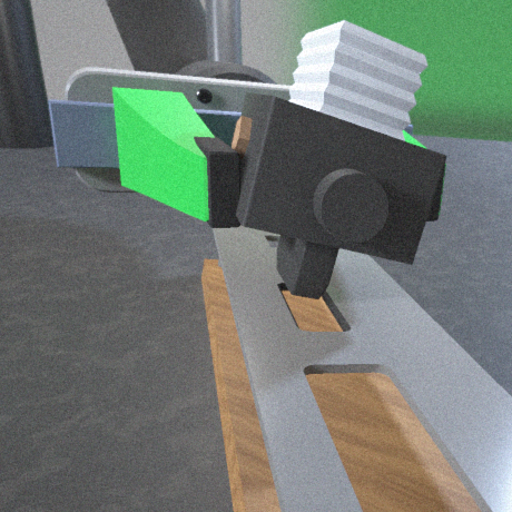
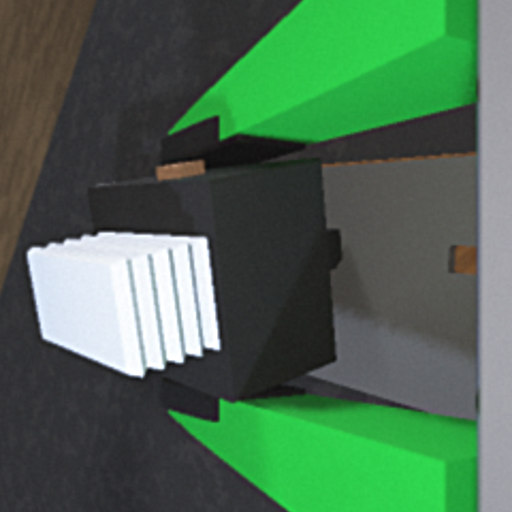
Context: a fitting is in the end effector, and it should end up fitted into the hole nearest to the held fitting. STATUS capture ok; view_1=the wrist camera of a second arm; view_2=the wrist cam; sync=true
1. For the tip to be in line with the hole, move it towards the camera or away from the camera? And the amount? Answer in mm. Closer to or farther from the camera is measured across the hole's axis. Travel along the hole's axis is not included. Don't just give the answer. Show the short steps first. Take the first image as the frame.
The first image: tip at [296, 283], hole at [311, 305]
The second image: tip at [302, 242], hole at [269, 245]
Let g be the gap along the axis, d the offset away from the first image's camera, and s the offset to the right in the first image
s ≈ -4.5 mm
In the first image it looks 5.3 mm out along the axis: 0.93 g + 0.36 d + 0.01 s = 5.3
In the second image it looks -7.7 mm out along the axis: 0.75 g - 0.63 d + 0.23 s = -7.7
Solving: g = 1.1 mm, d = 11.9 mm
Final answer: towards, 11.9 mm
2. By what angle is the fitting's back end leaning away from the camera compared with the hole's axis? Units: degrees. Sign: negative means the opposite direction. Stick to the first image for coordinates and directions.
4
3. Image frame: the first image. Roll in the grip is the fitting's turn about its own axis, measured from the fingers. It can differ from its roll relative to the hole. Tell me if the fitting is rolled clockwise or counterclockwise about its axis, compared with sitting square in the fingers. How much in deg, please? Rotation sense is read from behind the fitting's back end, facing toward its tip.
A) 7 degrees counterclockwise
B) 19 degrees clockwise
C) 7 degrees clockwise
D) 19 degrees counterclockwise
C
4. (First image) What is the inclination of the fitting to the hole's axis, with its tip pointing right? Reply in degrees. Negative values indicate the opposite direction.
-8
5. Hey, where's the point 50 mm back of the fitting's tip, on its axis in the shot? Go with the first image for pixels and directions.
[347, 94]
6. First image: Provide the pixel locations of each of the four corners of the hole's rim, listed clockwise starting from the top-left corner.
[280, 283], [319, 285], [348, 330], [302, 329]
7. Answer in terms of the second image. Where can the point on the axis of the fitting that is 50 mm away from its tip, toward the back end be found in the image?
[125, 291]
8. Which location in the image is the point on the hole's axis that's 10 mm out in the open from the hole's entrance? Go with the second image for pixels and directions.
[238, 247]
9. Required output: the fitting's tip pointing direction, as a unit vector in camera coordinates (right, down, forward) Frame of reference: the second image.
[0.86, -0.24, 0.46]
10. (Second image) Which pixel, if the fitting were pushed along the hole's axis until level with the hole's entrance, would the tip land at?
[305, 242]
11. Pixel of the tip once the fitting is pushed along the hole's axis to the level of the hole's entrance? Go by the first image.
[296, 287]
